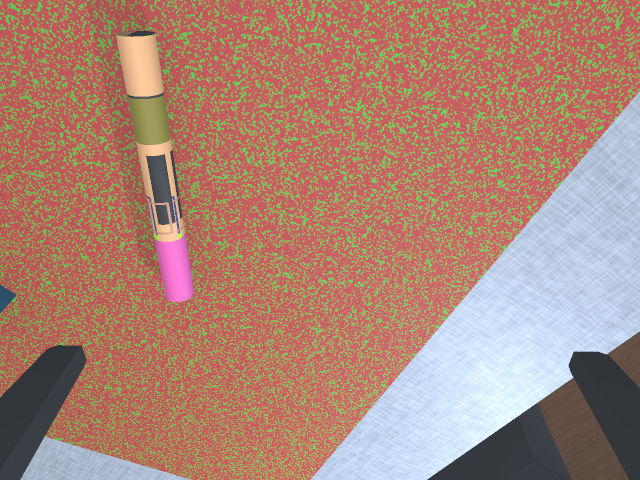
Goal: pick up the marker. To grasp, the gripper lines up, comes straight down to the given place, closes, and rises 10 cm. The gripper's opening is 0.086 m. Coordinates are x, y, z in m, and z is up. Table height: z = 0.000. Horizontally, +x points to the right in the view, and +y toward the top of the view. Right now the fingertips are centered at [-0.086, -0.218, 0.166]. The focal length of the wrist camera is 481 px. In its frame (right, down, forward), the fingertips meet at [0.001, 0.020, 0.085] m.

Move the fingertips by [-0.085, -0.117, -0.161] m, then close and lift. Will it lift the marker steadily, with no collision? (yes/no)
no

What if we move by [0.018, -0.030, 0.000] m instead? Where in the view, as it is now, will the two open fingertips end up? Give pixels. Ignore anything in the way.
[203, 456] and [617, 463]
